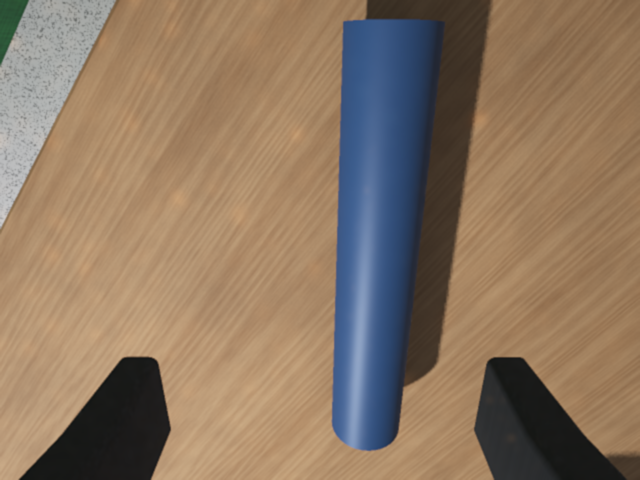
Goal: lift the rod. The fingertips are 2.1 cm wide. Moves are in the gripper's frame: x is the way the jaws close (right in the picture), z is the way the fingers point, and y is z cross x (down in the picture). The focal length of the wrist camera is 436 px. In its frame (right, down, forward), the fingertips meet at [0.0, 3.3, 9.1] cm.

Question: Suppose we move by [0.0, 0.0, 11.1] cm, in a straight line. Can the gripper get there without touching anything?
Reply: No.

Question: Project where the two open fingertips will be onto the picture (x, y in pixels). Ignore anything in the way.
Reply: [247, 212] and [396, 212]

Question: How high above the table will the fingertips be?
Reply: 2.2 cm
